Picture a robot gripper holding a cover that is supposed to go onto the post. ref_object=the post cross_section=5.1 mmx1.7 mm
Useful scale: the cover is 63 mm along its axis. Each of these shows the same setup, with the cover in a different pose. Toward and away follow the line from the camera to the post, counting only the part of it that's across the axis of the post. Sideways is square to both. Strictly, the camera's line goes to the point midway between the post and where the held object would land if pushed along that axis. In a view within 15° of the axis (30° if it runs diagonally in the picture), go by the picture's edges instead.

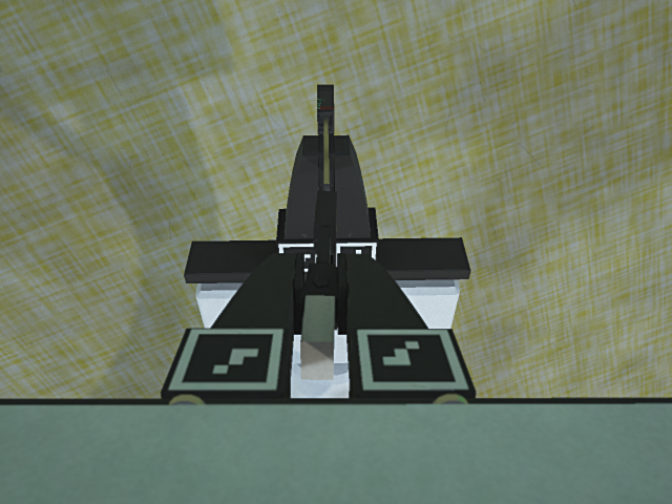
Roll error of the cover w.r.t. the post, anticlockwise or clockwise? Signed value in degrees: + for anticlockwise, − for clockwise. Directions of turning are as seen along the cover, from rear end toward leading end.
-1.4
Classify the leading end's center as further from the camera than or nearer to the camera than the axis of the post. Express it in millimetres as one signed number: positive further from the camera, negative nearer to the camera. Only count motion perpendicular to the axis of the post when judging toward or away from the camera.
0.0
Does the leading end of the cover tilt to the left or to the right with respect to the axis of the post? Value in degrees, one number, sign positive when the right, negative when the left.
2.1
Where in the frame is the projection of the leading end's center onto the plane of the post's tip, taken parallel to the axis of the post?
[326, 191]

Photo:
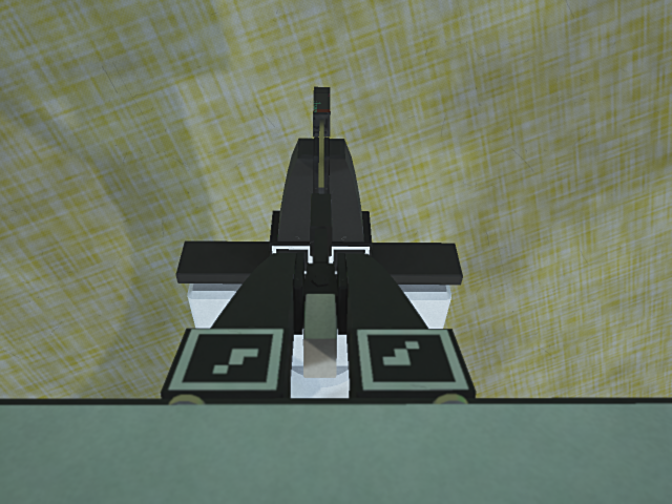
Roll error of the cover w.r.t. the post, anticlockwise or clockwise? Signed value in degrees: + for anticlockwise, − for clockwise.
0.0
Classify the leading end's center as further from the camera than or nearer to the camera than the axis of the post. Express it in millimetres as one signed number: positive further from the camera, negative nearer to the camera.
0.0
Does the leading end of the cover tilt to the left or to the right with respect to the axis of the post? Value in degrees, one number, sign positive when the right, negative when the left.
0.0
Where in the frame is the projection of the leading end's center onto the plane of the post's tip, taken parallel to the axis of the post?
[321, 194]

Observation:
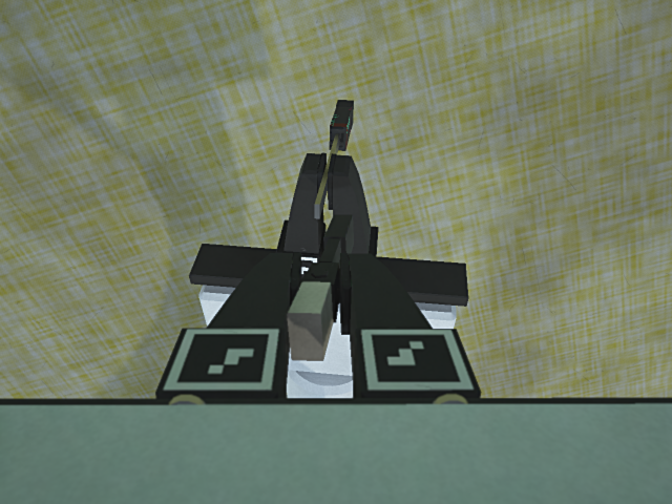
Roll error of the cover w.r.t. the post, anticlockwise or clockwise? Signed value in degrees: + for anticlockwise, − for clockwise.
5.6
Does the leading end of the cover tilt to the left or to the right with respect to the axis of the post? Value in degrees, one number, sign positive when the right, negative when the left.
3.6
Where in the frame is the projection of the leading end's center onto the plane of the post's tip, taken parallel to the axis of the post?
[346, 214]

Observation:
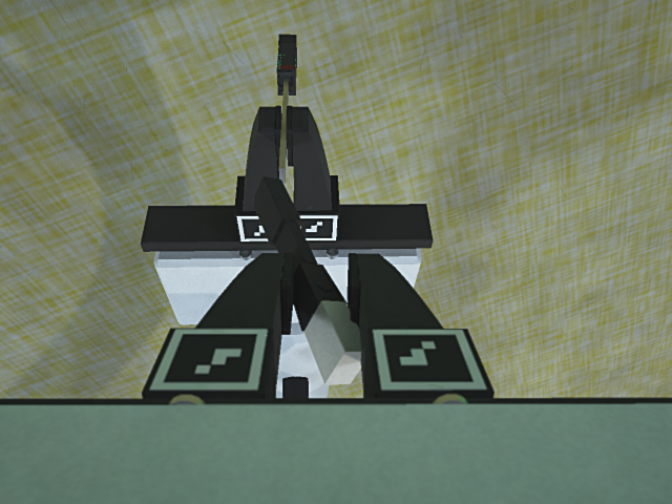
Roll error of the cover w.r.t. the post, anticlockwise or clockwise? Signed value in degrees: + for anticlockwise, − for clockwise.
-24.2
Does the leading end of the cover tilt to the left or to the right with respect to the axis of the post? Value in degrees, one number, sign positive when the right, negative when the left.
-17.9
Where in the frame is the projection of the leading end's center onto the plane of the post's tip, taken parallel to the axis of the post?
[267, 176]

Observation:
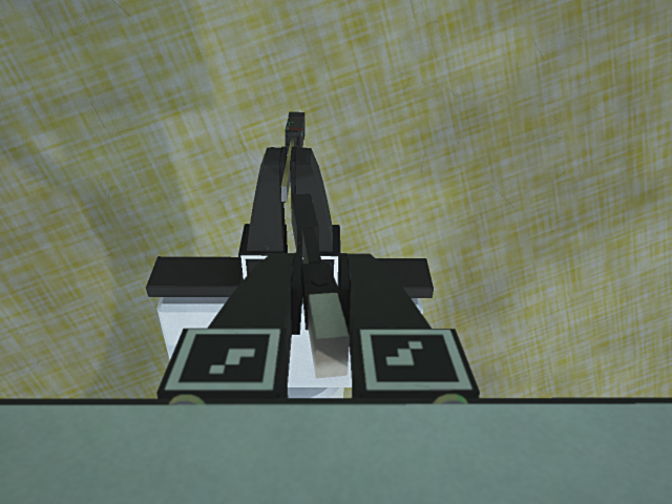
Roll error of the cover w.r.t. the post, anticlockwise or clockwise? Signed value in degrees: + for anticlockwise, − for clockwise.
0.1
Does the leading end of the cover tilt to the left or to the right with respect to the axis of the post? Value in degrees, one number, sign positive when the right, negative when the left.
-8.4
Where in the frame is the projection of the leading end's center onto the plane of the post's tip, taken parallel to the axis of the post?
[302, 193]

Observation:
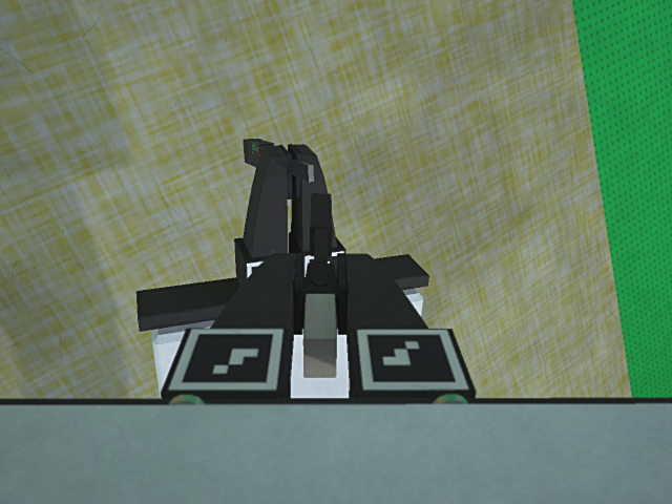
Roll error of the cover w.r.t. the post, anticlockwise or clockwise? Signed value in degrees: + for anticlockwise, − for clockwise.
0.0
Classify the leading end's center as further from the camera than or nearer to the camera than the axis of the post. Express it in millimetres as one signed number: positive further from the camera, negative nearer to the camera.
3.2
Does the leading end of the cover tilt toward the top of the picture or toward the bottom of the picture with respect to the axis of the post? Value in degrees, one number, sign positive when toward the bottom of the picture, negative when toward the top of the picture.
-24.0
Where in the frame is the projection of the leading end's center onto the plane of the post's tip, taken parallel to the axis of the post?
[309, 200]

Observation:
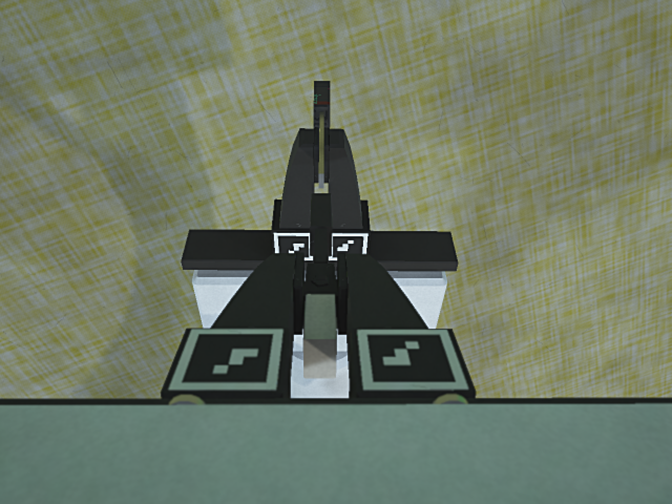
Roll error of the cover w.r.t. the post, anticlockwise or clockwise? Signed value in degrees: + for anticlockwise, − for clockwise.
0.0
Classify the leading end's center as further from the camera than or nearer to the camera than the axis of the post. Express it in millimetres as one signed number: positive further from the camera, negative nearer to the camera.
0.1
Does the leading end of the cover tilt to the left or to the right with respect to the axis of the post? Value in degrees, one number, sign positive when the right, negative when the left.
0.0
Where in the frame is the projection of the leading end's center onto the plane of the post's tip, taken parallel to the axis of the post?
[321, 181]

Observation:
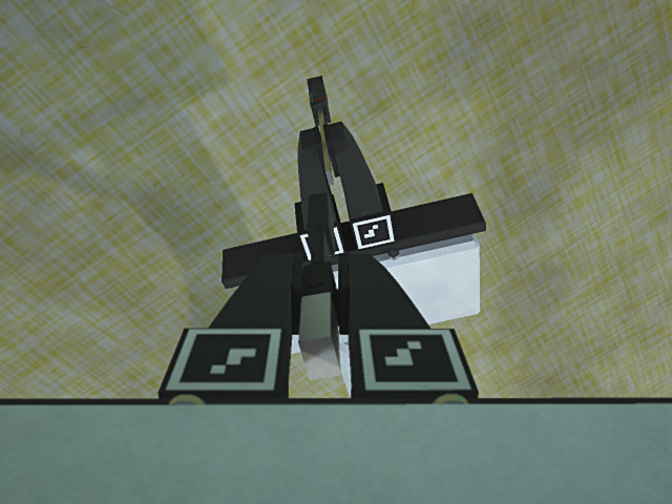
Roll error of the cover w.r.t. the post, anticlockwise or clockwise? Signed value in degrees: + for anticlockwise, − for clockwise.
-1.8
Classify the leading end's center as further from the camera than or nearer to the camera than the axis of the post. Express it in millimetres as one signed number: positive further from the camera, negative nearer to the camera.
-1.8
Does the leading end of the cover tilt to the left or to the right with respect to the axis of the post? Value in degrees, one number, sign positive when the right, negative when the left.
2.9
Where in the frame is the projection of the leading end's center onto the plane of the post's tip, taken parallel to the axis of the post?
[317, 174]
